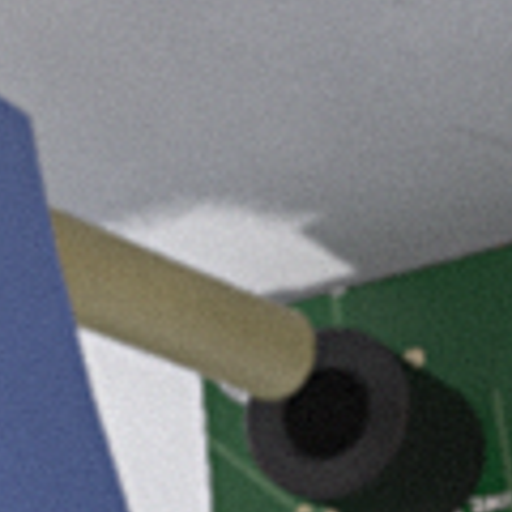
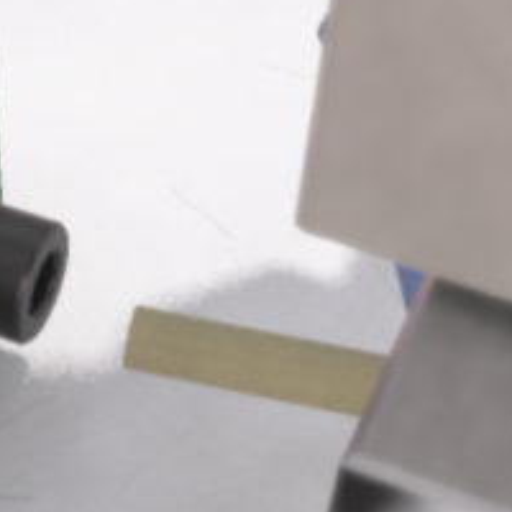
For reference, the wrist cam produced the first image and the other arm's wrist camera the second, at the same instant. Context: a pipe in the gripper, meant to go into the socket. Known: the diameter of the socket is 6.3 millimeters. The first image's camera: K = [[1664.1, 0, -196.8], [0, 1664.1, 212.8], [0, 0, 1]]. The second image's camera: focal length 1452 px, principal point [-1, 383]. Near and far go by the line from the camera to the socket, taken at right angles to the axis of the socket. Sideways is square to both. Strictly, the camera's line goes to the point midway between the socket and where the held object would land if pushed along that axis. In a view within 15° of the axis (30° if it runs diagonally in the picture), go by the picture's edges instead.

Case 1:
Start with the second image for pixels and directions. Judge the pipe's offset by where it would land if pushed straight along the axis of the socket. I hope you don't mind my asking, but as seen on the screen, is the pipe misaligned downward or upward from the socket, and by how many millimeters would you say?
Downward, 2.0 mm
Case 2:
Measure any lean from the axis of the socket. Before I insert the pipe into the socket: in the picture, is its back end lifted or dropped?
Lifted
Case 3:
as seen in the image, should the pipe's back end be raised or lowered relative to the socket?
it should be lowered.
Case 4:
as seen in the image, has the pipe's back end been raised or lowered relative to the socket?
it's been raised.
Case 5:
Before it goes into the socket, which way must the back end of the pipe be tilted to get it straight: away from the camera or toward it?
The back end must be tilted 7° toward the camera.
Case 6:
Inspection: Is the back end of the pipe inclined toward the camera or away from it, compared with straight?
The back end is inclined 7° away from the camera.
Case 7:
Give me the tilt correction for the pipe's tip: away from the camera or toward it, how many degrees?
Away from the camera, 7°
